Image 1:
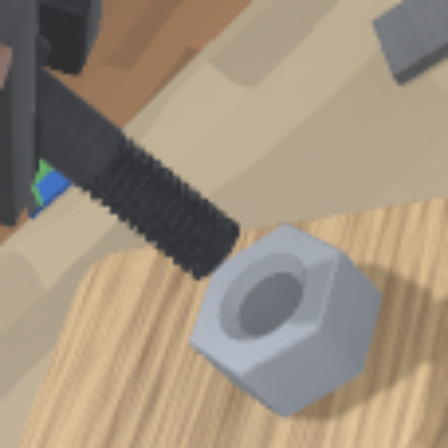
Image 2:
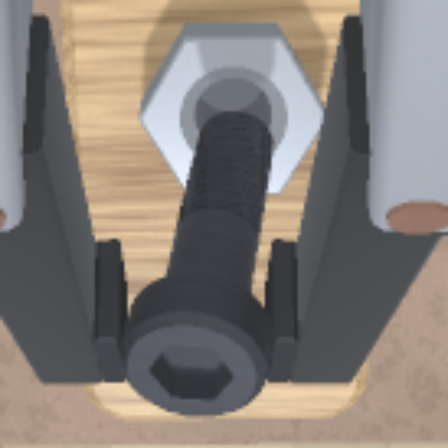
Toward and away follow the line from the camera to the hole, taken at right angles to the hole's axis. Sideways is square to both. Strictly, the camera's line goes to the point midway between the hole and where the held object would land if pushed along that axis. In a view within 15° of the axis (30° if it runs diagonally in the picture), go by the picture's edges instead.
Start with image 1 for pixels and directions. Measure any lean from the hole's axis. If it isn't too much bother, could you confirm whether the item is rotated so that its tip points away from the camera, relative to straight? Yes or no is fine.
No
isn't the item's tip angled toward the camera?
yes
